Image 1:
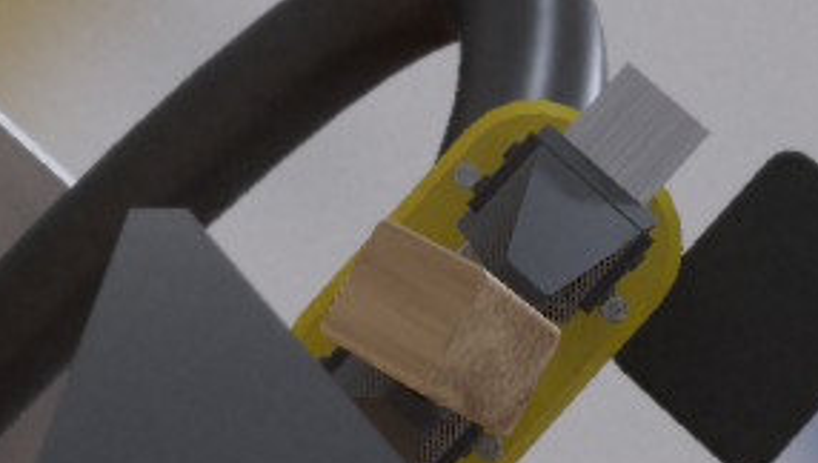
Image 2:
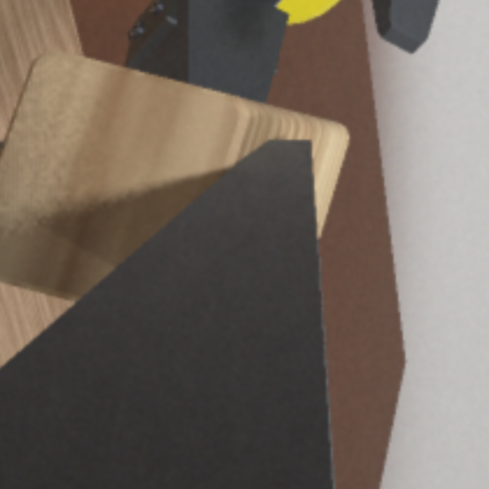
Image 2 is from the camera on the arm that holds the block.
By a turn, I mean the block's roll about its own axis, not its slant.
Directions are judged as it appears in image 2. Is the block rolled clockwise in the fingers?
Yes

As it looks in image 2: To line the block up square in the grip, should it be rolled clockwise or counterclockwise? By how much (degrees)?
Counterclockwise, 15°

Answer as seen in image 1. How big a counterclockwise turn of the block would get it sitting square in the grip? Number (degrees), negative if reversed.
-15
